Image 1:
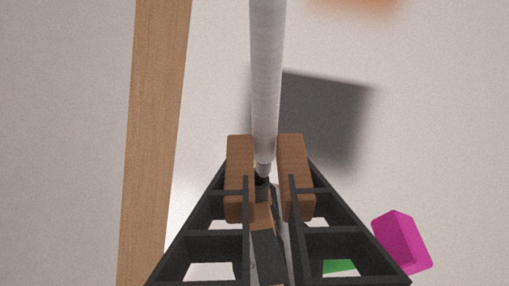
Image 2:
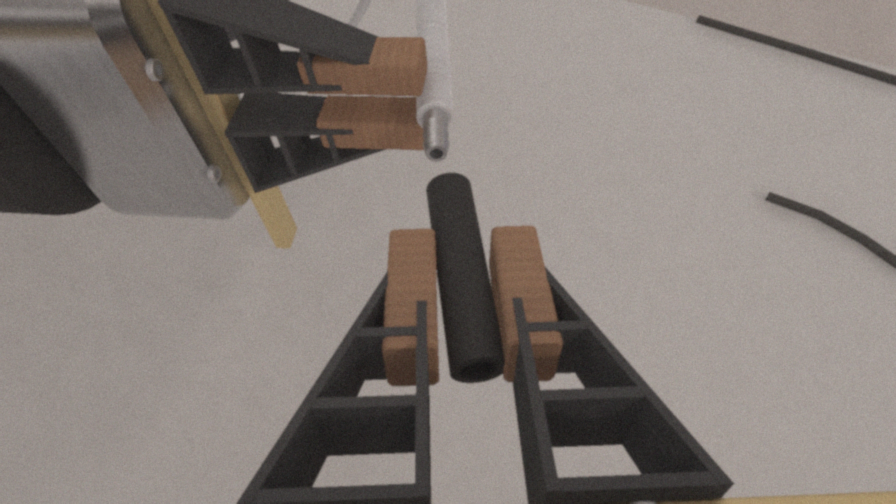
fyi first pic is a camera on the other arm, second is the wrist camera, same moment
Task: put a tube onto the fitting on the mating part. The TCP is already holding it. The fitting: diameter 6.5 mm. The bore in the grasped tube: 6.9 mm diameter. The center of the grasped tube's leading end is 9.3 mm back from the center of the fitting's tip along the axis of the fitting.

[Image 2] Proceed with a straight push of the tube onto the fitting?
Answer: No. Swing the tube's rear end 5° left, pivoting on its leading end. Shift the tube 2 mm left and 2 mm toward the camera. Then push it straight on.
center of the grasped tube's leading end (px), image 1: (258, 179)
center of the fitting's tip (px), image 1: (263, 172)
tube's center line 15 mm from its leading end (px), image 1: (258, 192)
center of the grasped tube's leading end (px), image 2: (448, 188)
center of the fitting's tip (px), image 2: (436, 153)
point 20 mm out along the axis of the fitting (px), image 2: (438, 218)
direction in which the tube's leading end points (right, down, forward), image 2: [-0.12, -0.79, 0.60]
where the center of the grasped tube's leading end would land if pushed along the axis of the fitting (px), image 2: (447, 159)
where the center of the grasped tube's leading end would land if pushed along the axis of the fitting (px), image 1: (258, 168)

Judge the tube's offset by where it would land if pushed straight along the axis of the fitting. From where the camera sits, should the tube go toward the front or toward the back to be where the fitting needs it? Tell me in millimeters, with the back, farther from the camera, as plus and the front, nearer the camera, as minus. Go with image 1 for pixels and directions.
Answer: -2 mm
